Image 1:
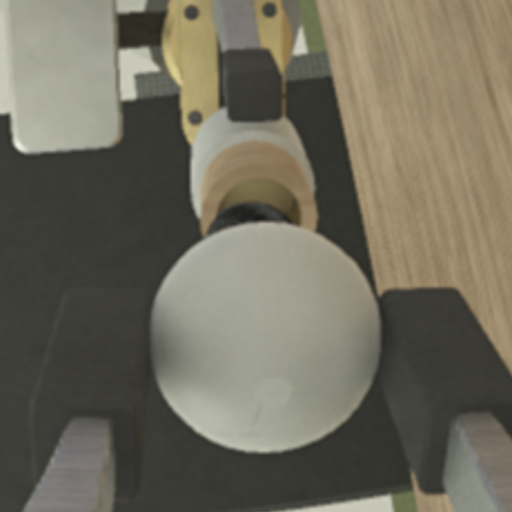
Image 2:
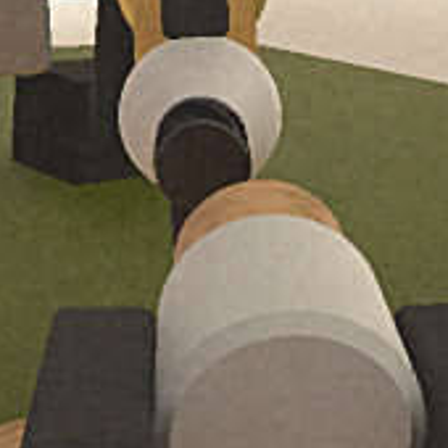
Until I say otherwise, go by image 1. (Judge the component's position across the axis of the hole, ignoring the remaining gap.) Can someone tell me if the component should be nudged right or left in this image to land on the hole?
It should be nudged right.
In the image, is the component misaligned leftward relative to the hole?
Yes
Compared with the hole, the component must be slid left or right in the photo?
Right
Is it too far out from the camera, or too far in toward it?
Too far in toward the camera, 6.7 mm.
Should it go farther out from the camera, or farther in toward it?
Farther out from the camera, 6.7 mm.
